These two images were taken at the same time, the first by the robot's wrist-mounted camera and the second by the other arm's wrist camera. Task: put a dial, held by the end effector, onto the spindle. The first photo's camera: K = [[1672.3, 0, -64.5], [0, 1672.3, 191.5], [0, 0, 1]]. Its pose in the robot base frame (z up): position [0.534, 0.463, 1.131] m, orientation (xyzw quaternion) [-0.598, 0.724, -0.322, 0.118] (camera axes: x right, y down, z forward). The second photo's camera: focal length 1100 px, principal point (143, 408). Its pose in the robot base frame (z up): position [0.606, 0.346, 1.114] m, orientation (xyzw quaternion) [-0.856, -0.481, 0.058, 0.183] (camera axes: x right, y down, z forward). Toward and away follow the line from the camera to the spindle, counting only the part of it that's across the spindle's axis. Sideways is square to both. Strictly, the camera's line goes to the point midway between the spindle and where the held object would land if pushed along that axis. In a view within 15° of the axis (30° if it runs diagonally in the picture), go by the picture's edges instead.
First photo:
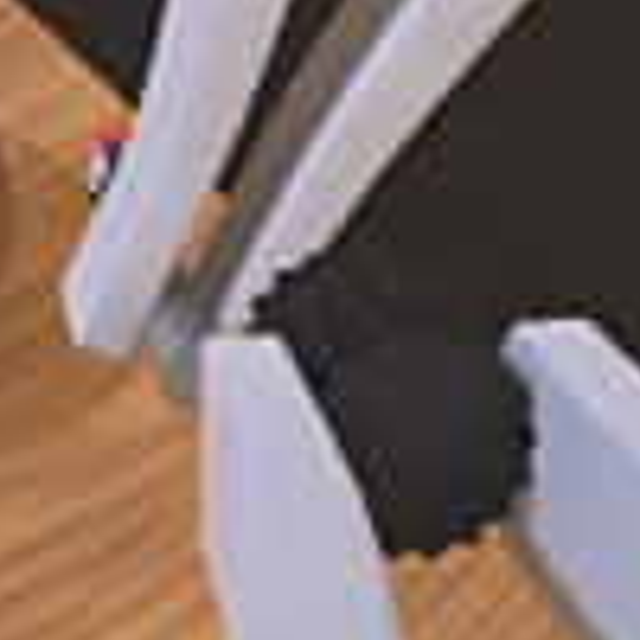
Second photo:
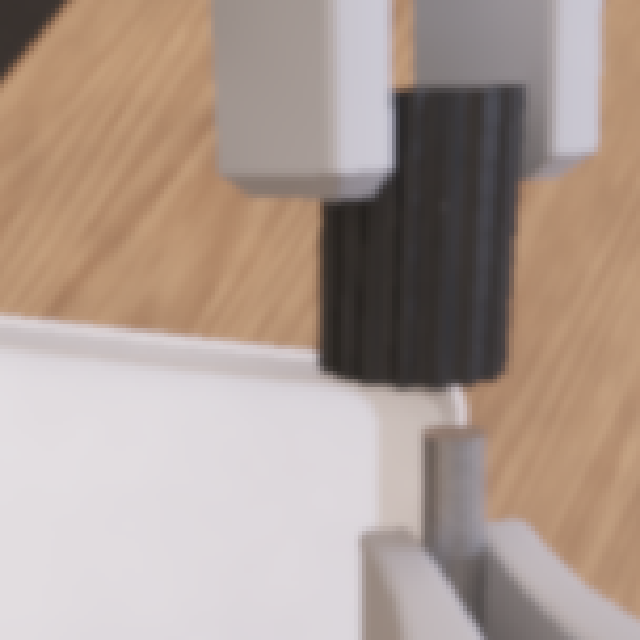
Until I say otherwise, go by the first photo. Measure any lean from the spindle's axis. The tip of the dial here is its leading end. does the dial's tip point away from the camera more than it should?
yes
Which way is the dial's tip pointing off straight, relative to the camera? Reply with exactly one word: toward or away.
away
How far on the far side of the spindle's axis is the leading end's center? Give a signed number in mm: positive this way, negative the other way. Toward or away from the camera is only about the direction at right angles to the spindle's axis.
-1.6
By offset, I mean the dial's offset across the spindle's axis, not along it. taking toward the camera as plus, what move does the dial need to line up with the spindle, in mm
-1.6 mm
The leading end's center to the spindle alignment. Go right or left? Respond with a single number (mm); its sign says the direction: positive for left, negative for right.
12.0
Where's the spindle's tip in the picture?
(194, 380)
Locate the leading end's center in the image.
(341, 343)
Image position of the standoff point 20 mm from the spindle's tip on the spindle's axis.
(232, 484)
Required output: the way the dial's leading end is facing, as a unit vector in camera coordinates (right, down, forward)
[0.02, -0.21, 0.98]
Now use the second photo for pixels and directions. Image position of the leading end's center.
(410, 366)
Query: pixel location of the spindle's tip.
(453, 432)
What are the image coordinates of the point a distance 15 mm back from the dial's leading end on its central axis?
(417, 189)
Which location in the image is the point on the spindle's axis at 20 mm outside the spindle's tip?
(453, 223)
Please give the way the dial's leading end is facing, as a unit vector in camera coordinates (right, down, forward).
[0.03, 0.96, 0.28]
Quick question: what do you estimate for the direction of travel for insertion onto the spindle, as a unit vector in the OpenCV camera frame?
[0.06, 0.97, 0.23]
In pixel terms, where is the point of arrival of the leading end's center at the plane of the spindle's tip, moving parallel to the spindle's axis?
(411, 466)
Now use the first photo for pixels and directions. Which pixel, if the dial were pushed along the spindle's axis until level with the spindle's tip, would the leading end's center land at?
(317, 305)
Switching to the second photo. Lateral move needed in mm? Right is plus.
3.8 mm
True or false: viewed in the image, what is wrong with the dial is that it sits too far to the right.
False
